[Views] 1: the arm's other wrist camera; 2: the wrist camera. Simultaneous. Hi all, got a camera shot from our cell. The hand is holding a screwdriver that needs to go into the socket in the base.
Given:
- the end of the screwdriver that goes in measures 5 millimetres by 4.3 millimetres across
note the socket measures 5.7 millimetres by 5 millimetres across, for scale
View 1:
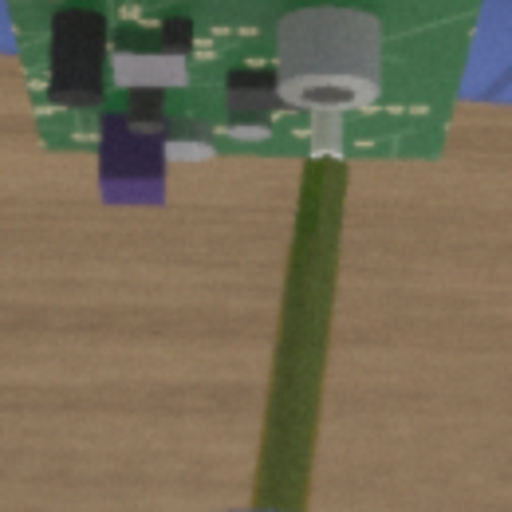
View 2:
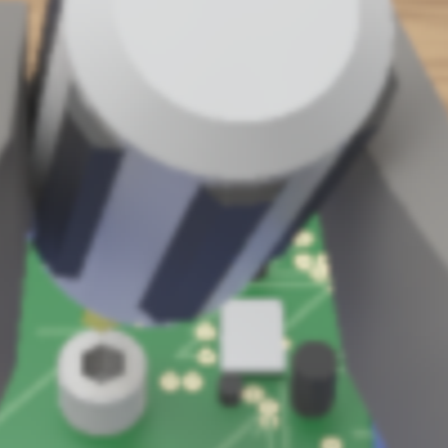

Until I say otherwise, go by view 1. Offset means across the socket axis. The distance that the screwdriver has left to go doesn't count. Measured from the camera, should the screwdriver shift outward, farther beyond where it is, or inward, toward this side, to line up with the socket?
Inward
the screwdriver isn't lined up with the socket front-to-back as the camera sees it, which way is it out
back, away from the camera
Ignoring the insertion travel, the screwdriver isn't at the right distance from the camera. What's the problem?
It's too far from the camera.
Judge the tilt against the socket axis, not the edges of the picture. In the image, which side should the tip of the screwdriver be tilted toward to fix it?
Left
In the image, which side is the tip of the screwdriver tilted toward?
Right
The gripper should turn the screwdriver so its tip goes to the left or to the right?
So the tip goes to the left.
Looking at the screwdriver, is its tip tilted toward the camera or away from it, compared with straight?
away
